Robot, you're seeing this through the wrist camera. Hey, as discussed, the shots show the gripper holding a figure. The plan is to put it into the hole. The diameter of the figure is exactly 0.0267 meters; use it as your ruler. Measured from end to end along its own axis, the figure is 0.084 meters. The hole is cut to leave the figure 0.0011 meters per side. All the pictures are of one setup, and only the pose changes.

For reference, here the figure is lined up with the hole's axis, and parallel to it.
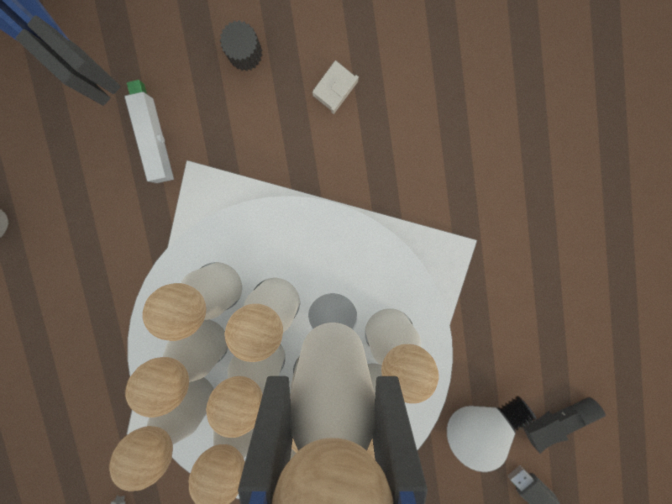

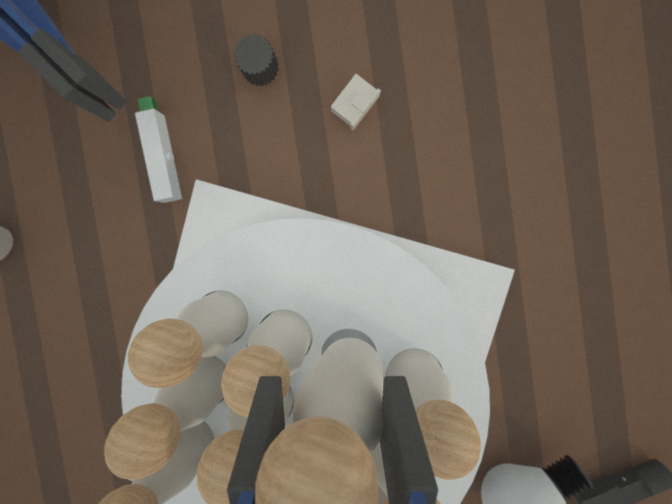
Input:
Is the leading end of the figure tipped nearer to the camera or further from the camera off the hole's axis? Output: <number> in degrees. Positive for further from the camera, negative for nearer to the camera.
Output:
6.1

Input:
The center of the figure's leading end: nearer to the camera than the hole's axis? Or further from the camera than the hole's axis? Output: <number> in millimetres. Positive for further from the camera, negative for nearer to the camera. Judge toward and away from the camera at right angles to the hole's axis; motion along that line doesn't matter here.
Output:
-4

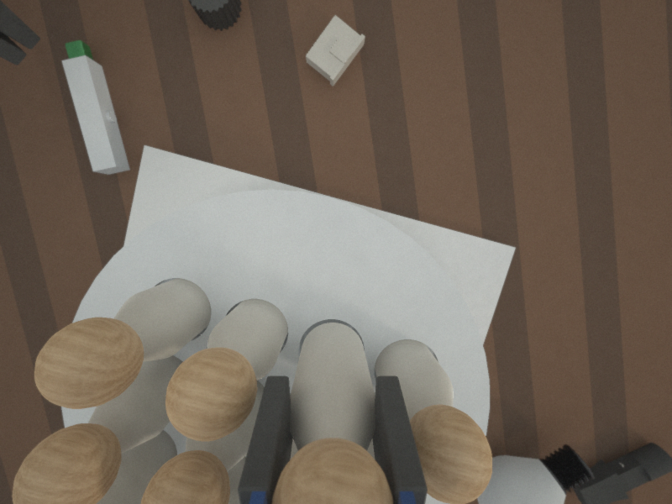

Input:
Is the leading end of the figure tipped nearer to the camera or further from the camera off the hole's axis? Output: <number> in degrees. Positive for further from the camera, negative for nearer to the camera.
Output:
0.0

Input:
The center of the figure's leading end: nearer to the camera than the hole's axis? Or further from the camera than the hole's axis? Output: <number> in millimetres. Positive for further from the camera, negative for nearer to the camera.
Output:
-1

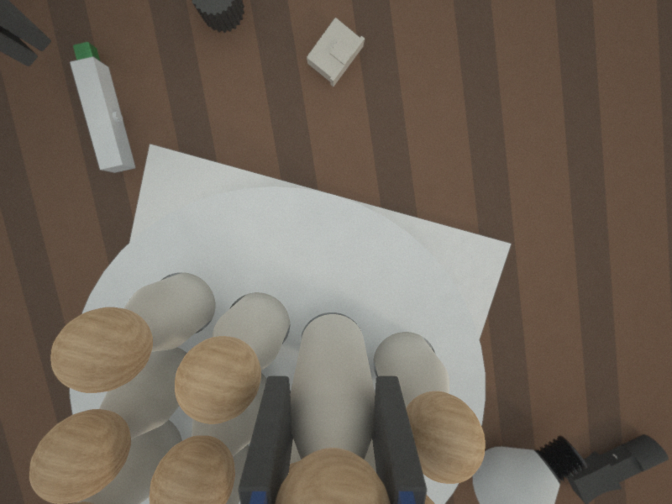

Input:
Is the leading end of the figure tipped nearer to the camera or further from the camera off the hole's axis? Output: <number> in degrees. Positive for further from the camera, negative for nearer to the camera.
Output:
-5.5

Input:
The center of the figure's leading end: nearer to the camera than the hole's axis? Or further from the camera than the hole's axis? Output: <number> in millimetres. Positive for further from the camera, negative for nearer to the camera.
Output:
-3

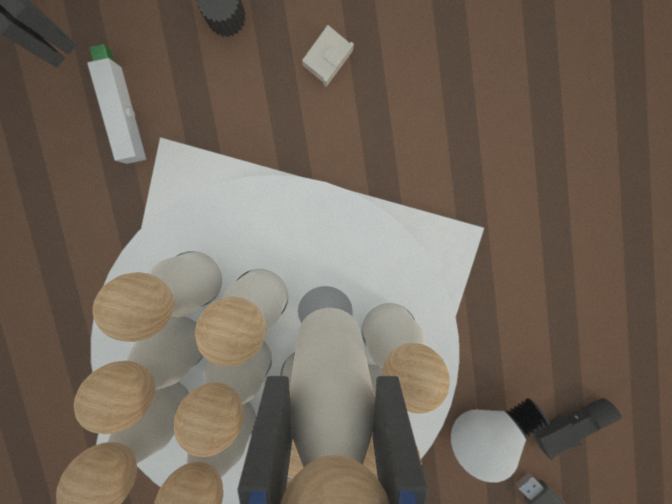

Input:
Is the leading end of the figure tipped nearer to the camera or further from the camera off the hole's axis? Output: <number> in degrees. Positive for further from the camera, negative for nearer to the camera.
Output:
-9.6

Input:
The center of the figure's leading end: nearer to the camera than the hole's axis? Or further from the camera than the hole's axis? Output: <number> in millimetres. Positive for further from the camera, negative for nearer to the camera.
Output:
1

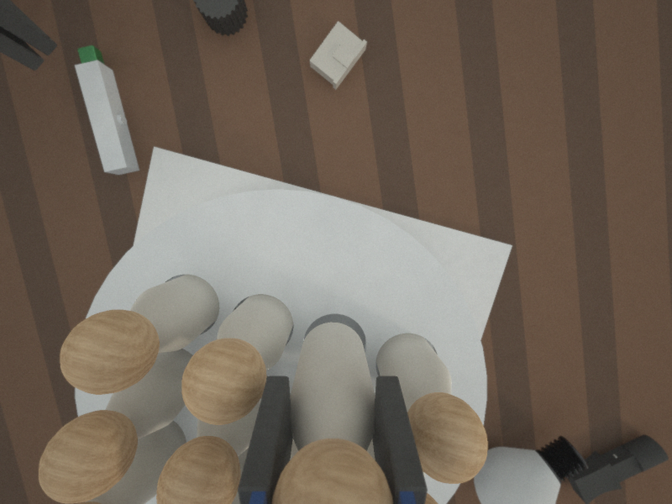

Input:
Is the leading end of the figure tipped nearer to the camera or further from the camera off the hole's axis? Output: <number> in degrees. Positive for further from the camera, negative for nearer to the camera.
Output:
-0.2

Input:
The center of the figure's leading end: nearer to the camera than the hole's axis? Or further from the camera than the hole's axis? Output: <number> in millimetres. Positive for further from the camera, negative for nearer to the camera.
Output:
0

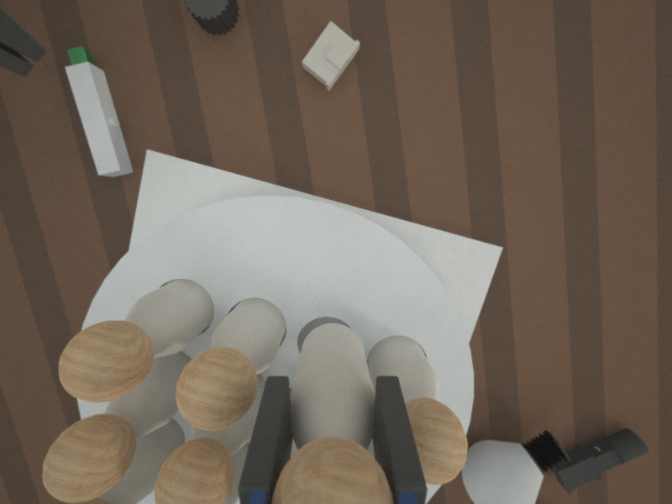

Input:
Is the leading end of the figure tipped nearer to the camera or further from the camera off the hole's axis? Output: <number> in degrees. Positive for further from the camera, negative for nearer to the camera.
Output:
2.8

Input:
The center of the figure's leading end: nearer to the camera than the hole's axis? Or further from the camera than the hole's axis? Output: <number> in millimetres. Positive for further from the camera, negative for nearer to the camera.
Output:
-3

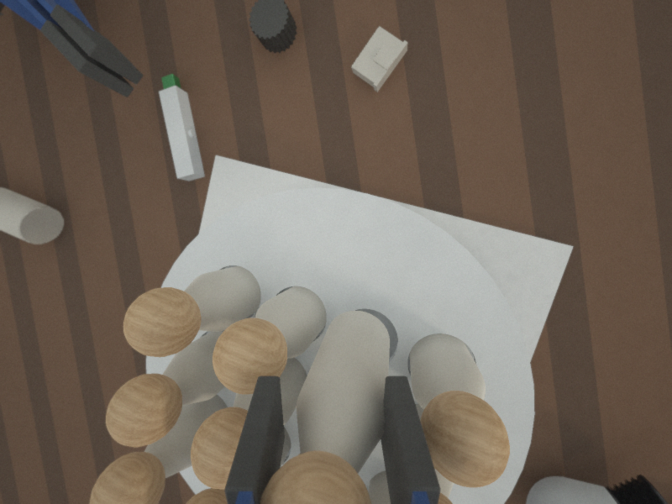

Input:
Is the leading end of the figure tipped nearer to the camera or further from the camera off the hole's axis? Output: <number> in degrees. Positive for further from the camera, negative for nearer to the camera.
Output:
-9.4

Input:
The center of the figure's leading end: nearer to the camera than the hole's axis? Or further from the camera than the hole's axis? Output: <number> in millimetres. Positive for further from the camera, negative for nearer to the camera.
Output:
-3
